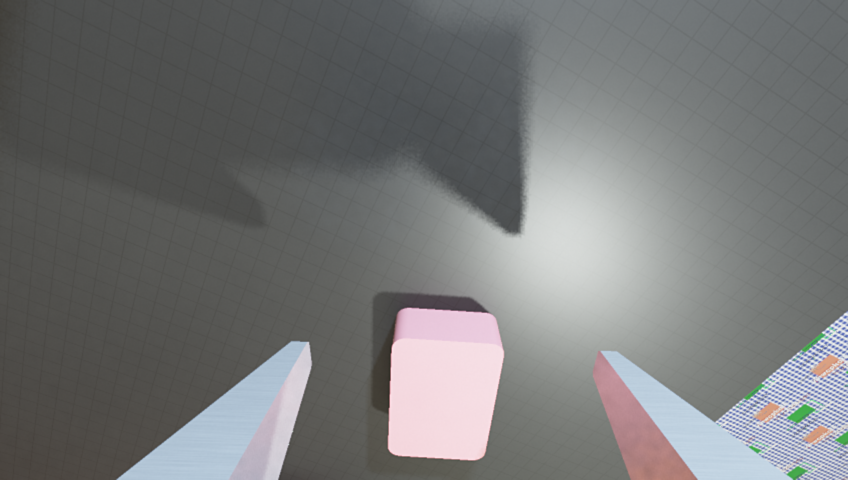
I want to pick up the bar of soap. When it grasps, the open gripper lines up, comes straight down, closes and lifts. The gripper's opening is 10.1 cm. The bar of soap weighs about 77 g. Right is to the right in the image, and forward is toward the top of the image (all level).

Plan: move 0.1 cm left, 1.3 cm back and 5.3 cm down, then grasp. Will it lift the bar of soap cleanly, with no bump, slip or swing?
No.
